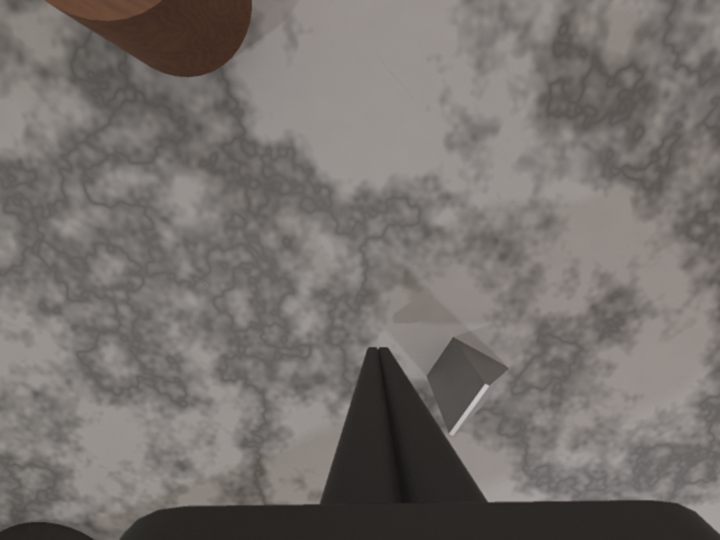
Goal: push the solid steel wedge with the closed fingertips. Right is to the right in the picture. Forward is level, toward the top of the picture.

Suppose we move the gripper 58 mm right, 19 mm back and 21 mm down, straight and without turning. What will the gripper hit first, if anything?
The solid steel wedge
